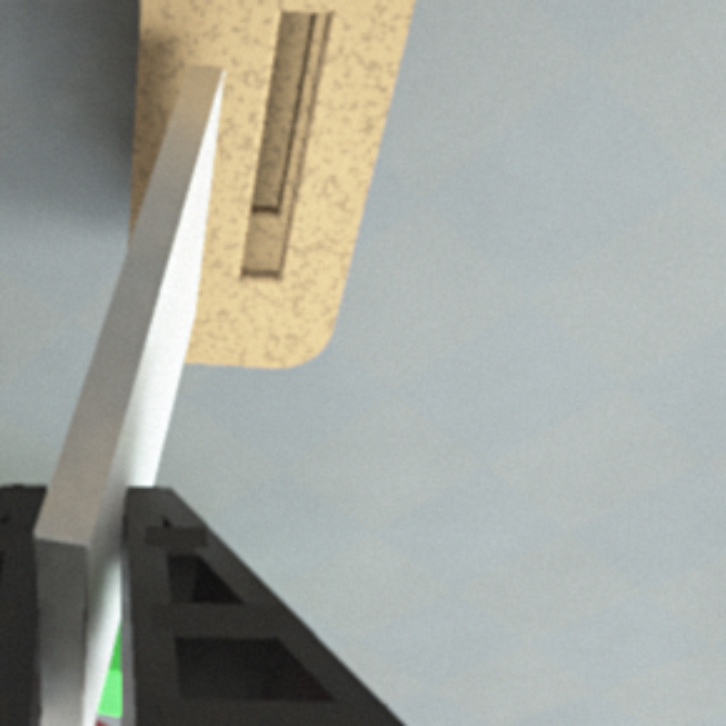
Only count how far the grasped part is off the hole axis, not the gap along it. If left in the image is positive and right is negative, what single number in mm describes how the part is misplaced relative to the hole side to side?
+11 mm
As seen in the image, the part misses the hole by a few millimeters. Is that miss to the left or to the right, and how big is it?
To the left, 11 mm
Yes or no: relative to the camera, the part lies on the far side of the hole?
Yes
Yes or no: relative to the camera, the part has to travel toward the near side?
Yes
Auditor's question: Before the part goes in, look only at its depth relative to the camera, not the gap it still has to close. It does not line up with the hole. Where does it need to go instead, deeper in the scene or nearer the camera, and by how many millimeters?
Nearer the camera, 2 mm
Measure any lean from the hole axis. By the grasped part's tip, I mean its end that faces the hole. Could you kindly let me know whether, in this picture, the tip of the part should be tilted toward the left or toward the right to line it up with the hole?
The tip should be tilted toward the left.
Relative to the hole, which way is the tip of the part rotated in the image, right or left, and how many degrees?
Right, 6 degrees
